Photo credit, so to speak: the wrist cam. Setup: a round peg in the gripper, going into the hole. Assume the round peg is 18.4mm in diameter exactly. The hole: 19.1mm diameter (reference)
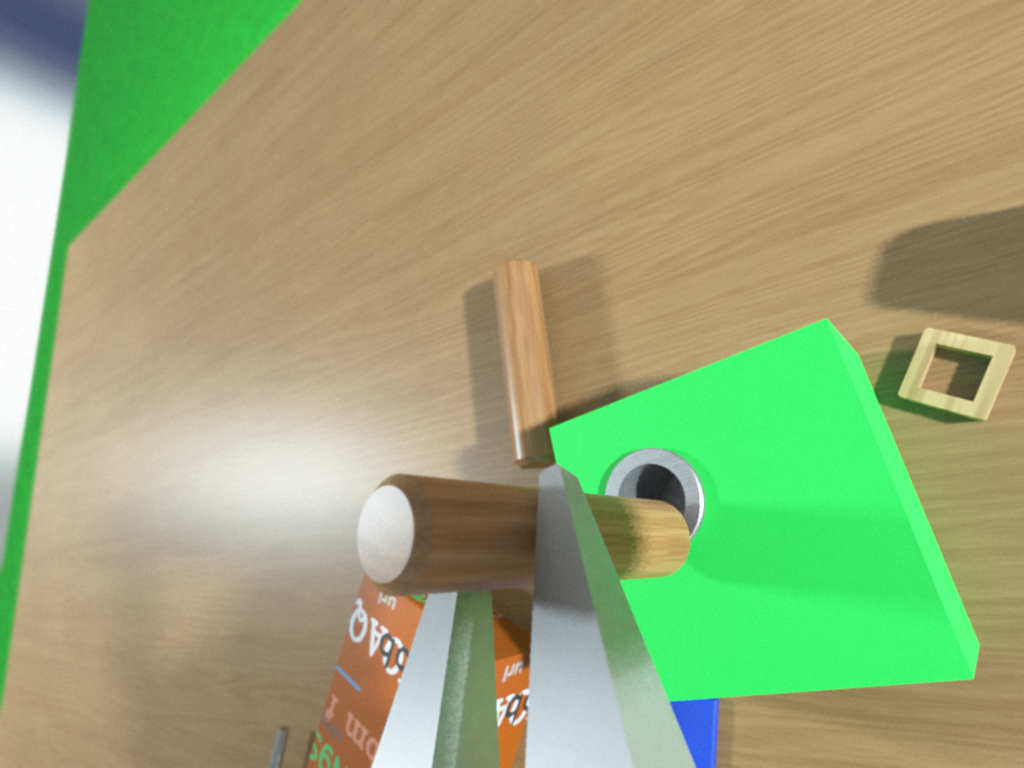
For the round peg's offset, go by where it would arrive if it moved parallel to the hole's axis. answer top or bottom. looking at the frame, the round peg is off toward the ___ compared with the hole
bottom
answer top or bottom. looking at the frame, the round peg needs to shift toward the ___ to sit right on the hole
top
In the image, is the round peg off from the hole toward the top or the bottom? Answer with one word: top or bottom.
bottom
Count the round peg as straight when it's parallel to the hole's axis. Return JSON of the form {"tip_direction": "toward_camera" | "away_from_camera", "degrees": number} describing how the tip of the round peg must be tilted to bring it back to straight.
{"tip_direction": "away_from_camera", "degrees": 4}
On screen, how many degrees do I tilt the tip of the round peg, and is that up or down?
2°, up
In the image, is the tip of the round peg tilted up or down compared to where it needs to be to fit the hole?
down
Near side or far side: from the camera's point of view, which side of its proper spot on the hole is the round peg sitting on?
Near side
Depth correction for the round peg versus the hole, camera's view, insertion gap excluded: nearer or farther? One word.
farther
